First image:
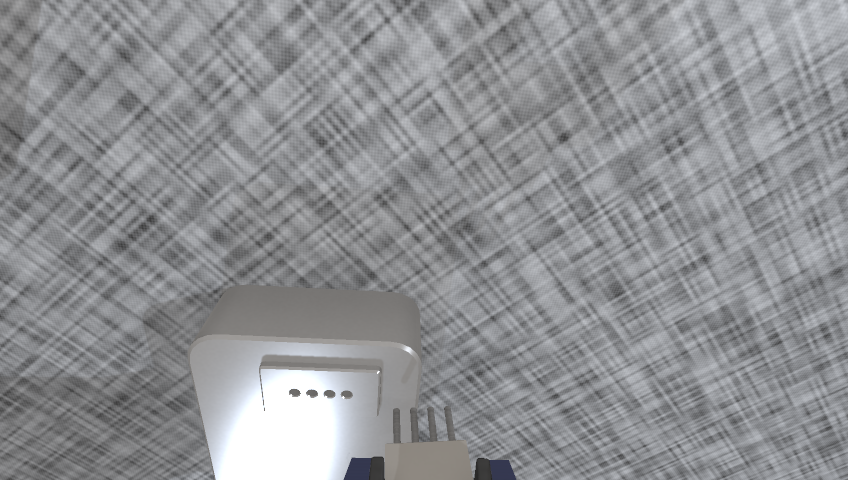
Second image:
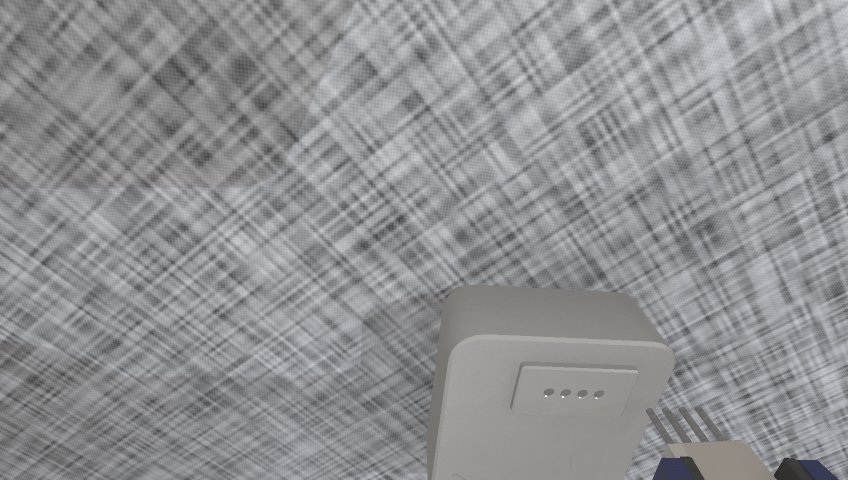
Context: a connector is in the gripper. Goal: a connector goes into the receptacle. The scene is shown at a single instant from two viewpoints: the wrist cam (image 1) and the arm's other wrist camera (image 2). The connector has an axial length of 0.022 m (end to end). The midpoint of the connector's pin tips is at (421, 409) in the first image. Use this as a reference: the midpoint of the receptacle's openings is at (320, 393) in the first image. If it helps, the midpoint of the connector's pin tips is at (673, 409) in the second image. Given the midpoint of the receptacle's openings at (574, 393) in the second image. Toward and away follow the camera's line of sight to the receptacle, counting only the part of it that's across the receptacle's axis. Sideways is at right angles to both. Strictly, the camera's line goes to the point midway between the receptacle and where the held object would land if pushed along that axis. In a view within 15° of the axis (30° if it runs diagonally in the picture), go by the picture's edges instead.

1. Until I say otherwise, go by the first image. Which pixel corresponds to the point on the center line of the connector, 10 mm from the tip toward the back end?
(425, 452)
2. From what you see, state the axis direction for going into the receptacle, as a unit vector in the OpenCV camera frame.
[-0.03, -0.47, 0.88]
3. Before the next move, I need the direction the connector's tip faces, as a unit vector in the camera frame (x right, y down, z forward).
[-0.07, -0.47, 0.88]
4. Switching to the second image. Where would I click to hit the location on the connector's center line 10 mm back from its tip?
(704, 452)
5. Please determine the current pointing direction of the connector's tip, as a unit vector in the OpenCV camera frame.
[-0.07, -0.47, 0.88]
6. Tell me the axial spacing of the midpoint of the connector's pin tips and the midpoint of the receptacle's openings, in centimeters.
0.15 cm
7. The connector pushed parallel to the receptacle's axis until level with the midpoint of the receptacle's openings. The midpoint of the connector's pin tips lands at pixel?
(669, 403)
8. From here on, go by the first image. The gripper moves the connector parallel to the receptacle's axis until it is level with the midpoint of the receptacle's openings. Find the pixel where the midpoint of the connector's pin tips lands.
(421, 403)
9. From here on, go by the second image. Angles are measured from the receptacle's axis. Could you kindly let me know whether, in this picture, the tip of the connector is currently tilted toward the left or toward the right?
The tip is tilted toward the left.
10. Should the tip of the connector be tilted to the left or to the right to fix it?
The tip should be tilted to the right.
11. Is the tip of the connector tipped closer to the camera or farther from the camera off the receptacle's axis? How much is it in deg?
closer, 1 degree
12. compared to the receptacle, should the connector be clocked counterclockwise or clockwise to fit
clockwise
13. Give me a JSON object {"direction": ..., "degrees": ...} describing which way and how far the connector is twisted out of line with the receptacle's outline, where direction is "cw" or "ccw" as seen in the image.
{"direction": "ccw", "degrees": 3}
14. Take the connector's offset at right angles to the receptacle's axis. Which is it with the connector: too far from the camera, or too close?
Too far from the camera, 13.4 mm.
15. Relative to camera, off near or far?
Far
